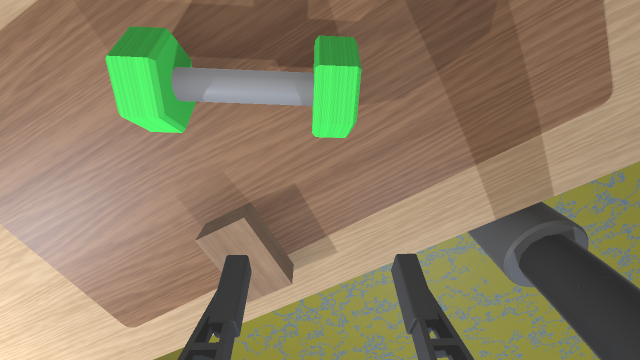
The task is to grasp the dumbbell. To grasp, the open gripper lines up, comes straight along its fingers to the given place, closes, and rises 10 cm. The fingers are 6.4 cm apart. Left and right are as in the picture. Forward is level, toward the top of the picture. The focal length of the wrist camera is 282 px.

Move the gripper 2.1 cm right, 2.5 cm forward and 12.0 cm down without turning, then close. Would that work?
No
